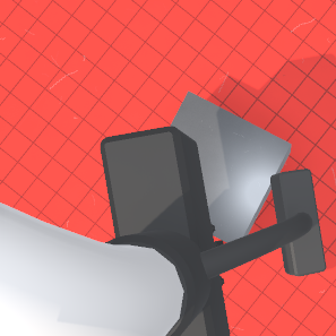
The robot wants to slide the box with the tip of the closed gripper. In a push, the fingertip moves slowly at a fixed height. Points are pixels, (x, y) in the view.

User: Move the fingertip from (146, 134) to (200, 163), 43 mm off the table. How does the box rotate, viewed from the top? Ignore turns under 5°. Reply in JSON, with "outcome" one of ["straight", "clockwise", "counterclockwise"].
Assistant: {"outcome": "straight"}
